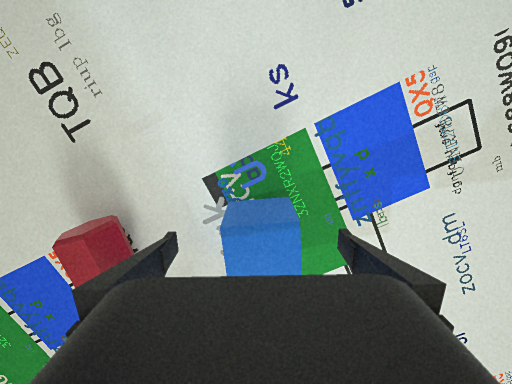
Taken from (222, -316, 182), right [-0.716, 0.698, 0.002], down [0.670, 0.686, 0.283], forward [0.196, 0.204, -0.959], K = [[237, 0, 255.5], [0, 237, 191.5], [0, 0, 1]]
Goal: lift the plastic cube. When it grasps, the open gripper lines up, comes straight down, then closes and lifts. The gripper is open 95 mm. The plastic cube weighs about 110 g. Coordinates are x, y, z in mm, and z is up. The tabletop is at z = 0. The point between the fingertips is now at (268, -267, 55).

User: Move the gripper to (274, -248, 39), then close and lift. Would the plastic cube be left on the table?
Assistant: No.

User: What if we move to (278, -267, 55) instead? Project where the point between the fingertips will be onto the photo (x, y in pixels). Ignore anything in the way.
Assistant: (245, 251)
